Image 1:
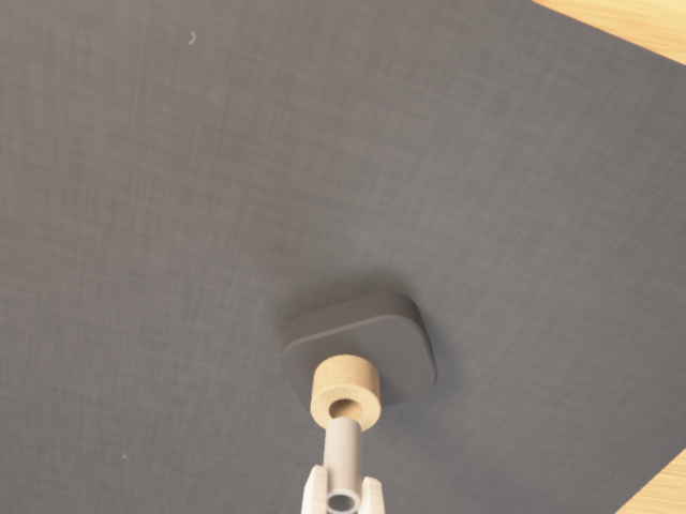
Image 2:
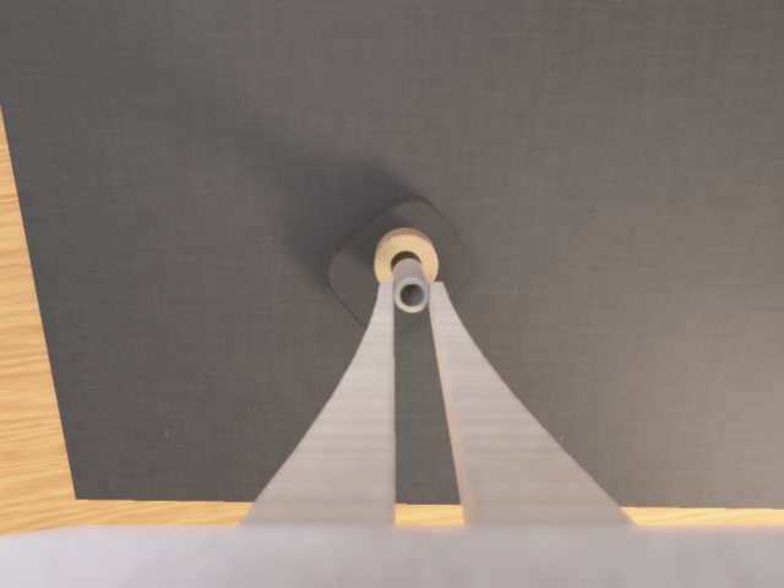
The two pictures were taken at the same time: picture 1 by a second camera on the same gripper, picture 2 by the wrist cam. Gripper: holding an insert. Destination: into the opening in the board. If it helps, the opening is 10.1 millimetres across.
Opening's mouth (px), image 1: [345, 411]
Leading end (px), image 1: [343, 429]
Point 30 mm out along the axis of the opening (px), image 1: [343, 511]
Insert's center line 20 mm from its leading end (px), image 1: [341, 497]
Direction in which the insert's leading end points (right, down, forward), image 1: [0.03, -0.48, 0.88]
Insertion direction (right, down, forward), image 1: [0.02, -0.49, 0.87]
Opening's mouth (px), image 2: [406, 266]
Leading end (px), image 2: [408, 274]
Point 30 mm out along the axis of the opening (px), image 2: [408, 293]
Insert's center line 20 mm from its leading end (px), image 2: [411, 293]
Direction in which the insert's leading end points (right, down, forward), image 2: [-0.01, -0.30, 0.95]
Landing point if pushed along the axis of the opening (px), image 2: [407, 268]
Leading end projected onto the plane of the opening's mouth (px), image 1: [344, 409]
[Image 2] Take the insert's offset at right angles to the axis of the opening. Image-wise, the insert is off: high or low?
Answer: Low
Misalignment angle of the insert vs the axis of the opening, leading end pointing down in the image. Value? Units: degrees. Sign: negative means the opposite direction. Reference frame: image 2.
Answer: -1
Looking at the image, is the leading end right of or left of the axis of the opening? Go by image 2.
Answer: Right
